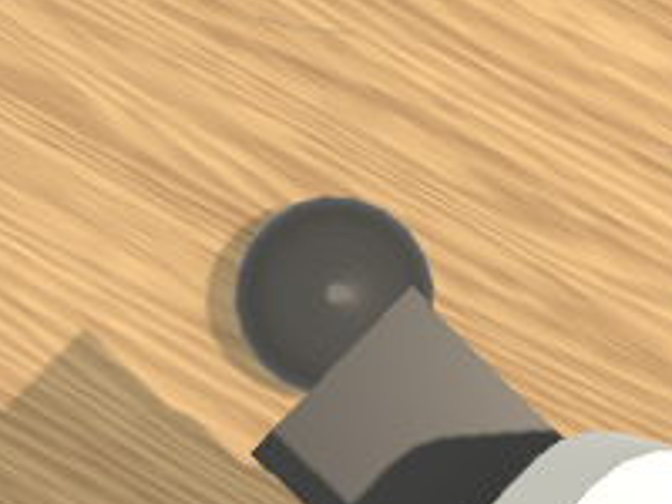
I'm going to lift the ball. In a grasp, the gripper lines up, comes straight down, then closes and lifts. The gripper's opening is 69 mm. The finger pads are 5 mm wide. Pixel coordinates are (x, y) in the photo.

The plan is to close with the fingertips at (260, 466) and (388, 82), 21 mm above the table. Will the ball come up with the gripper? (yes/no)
yes
